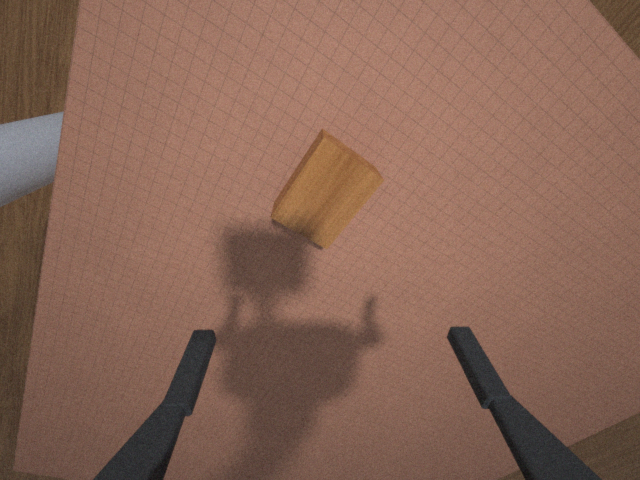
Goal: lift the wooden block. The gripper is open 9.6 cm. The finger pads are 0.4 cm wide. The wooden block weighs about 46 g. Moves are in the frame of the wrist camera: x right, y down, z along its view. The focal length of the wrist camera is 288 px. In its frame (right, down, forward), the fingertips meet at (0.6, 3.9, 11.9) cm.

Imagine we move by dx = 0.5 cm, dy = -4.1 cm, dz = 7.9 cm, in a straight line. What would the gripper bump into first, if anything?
Nothing
